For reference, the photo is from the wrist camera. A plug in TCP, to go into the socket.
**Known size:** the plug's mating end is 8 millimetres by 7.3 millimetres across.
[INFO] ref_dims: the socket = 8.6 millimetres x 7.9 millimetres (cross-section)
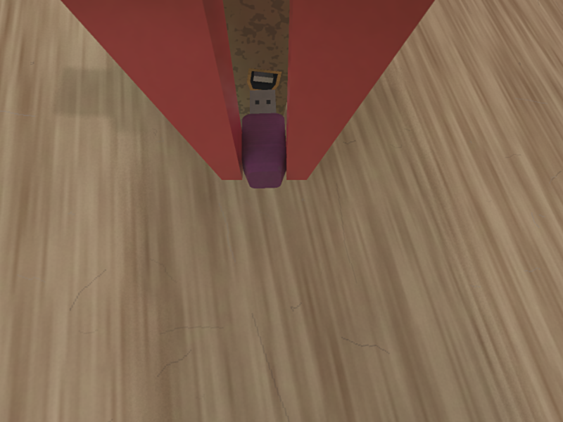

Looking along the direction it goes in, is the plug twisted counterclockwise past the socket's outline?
Yes.

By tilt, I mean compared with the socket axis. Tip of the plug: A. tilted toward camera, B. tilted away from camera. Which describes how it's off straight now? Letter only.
B

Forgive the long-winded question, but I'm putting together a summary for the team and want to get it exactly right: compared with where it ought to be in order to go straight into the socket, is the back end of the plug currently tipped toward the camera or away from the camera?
Toward
